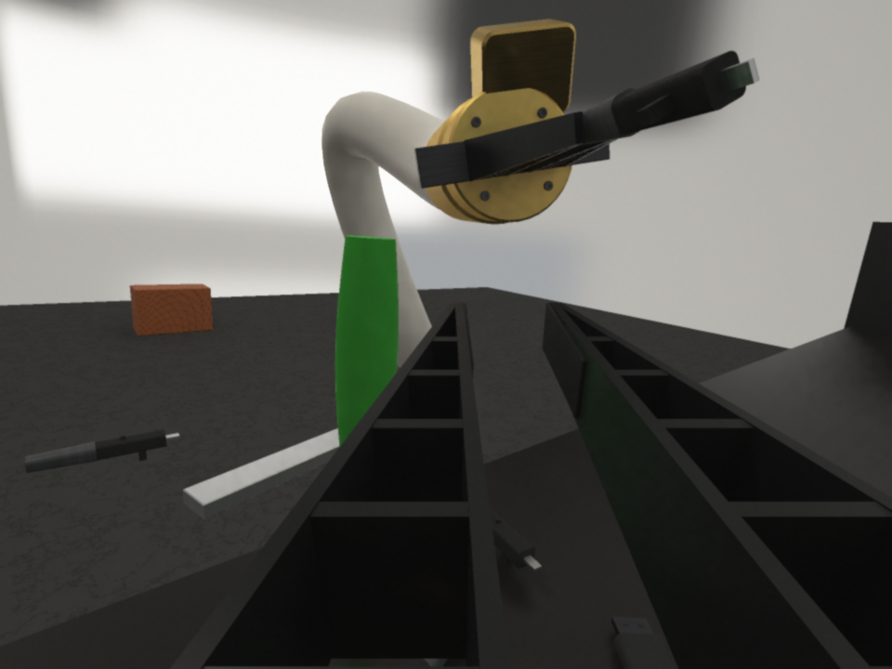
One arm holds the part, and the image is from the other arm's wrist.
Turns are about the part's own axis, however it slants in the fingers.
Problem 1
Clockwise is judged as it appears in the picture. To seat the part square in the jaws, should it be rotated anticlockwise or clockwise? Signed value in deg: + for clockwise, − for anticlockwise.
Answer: 20
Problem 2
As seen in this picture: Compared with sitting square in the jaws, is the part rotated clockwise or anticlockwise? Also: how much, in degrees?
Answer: 20 degrees anticlockwise
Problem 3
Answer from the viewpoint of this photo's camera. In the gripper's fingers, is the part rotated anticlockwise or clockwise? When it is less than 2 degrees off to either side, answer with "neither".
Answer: Anticlockwise
